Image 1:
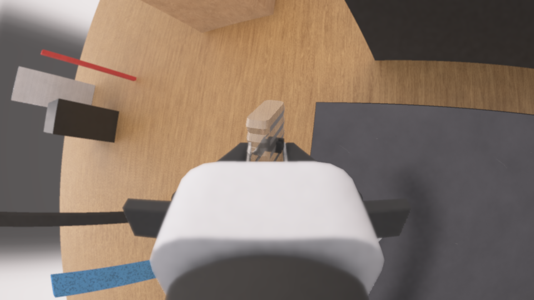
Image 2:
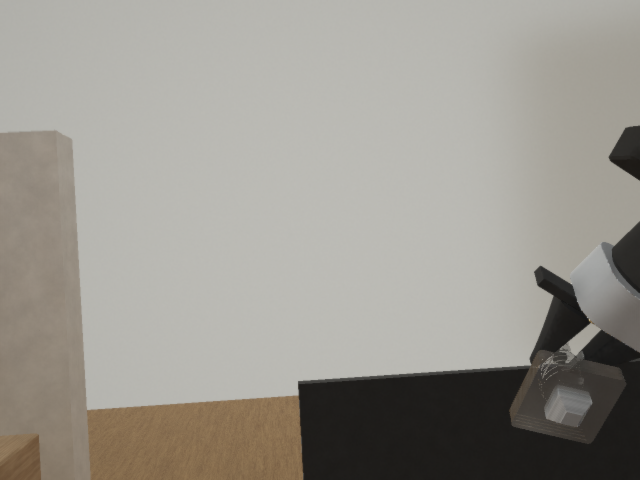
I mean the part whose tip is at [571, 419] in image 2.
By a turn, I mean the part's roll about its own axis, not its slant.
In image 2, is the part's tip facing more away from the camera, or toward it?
Toward
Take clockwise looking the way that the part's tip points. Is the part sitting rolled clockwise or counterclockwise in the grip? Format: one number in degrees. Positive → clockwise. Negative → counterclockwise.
19
